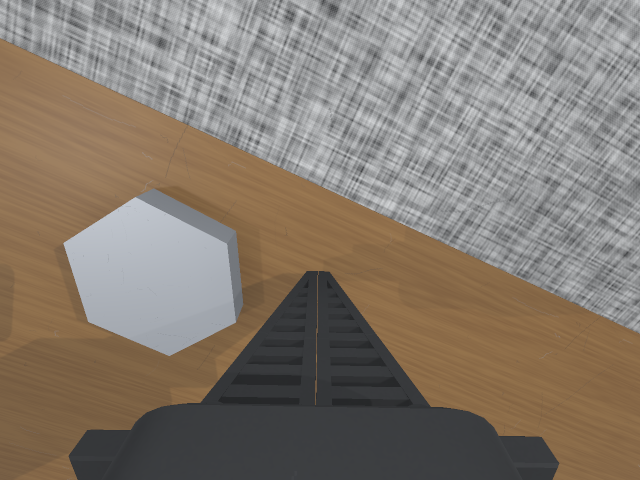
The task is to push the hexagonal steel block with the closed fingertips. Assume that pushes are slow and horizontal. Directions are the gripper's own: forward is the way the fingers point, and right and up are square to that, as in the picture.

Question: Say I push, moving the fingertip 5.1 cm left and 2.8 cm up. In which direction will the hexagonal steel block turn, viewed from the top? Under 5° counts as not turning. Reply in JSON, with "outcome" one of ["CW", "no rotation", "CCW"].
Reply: {"outcome": "CCW"}

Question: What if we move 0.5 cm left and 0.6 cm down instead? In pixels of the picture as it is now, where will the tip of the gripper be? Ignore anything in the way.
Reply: [304, 295]
